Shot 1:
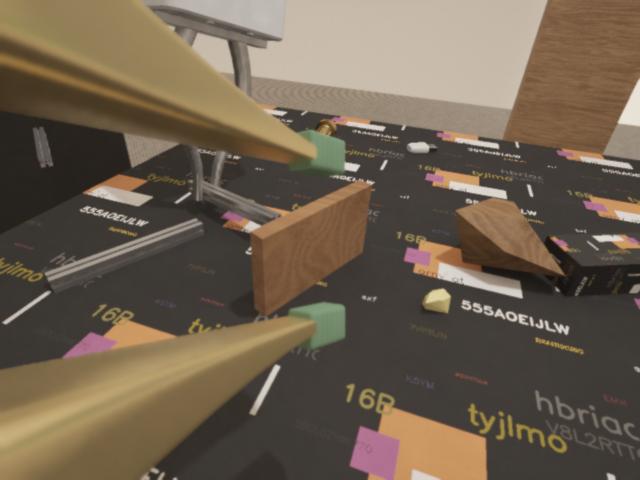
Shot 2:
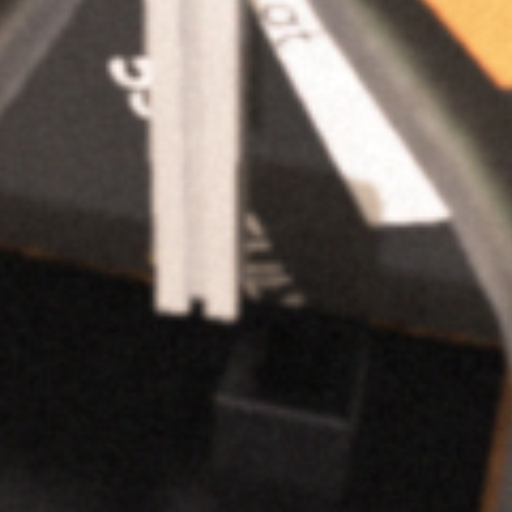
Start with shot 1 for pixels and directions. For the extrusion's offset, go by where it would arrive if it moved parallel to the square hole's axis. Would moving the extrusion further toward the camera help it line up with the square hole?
No

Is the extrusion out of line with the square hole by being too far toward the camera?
Yes

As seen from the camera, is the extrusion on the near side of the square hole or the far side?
near

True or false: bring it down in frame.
False

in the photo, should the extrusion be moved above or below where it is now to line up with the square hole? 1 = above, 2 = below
1

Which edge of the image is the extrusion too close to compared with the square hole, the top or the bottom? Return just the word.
bottom

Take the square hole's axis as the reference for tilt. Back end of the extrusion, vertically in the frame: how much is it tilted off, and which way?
4°, down
